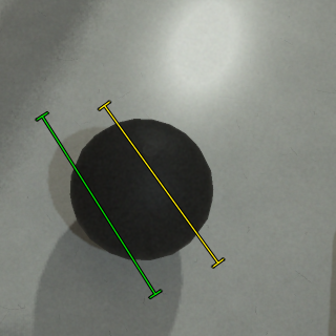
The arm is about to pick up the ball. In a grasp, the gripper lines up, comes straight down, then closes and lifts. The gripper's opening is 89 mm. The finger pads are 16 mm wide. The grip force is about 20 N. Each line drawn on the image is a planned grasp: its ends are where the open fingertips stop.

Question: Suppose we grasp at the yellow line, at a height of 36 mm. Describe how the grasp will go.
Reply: It's held firmly, and lifts cleanly.
